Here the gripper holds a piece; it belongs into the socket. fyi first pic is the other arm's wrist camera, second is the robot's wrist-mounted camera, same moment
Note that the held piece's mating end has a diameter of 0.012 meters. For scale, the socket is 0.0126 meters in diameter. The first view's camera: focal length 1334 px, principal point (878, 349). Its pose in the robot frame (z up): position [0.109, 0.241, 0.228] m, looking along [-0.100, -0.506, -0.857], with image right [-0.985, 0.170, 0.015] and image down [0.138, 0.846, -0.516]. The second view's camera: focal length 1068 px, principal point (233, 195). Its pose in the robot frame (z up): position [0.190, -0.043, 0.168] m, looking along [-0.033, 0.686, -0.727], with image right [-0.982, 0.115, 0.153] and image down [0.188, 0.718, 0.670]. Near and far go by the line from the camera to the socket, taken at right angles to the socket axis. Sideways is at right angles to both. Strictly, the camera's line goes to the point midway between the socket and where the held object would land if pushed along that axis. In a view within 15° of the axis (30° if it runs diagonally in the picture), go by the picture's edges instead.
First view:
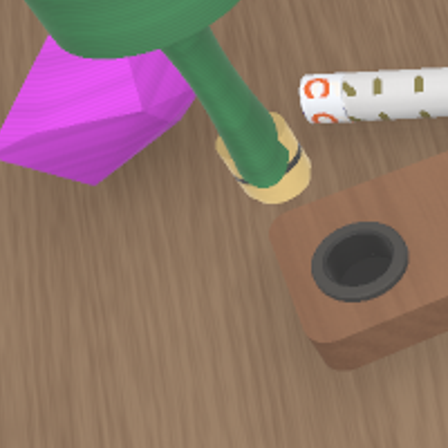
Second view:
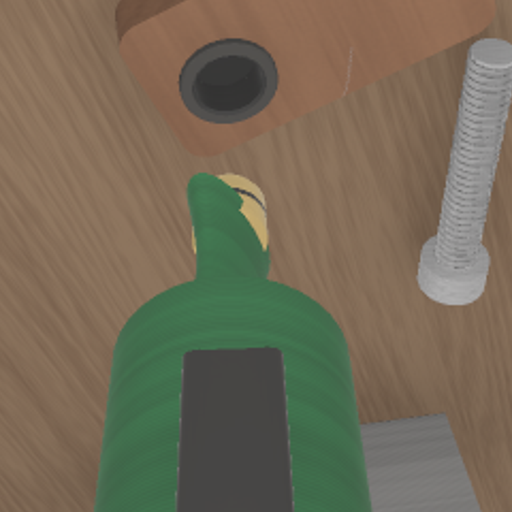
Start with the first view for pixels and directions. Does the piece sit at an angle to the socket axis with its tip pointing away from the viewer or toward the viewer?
Toward
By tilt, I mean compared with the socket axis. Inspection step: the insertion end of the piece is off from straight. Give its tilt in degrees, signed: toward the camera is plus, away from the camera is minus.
12°
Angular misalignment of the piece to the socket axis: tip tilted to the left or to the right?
Right
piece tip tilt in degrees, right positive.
3
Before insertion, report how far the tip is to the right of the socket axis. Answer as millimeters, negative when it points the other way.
-5.1
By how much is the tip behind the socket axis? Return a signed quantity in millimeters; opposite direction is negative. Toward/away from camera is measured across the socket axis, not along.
-0.3
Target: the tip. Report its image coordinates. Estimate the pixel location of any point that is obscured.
(283, 184)
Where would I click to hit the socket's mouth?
(358, 257)
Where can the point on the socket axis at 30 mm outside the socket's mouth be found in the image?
(303, 160)
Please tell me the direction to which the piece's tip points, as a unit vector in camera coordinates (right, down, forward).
[0.14, 0.63, 0.77]
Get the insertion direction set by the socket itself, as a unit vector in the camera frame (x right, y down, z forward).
[-0.01, 0.52, 0.86]
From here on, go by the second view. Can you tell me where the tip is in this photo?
(229, 198)
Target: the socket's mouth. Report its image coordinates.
(229, 86)
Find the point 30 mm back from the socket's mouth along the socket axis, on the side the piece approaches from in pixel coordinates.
(257, 195)
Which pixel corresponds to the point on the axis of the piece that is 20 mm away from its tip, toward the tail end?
(230, 273)
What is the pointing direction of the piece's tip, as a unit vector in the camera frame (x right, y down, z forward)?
[-0.01, -0.56, 0.83]
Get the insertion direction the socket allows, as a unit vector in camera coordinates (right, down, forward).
[-0.15, -0.67, 0.73]
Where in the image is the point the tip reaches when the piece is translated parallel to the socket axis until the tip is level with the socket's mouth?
(207, 100)
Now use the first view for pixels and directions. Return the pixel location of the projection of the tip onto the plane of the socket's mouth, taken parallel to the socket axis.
(334, 270)
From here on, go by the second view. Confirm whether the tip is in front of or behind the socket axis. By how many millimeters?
2.1 mm behind
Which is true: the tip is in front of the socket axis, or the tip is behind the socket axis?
Behind
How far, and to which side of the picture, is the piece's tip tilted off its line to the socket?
6° to the right
